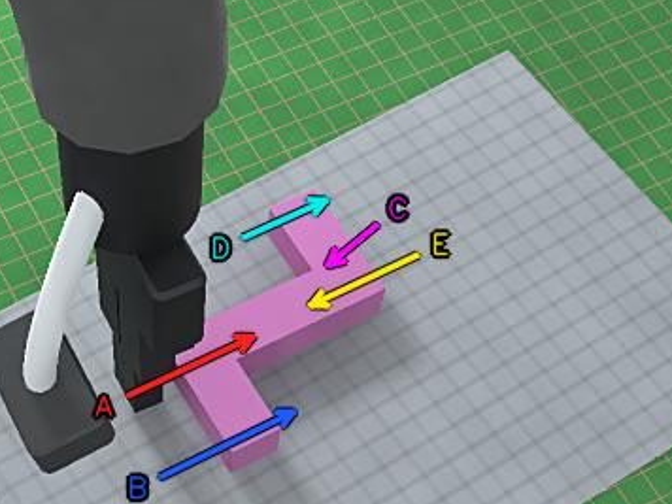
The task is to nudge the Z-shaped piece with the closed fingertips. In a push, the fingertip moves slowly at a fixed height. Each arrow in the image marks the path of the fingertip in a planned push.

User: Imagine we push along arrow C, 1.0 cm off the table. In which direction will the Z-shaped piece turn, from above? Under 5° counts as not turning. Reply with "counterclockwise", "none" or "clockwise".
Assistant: none
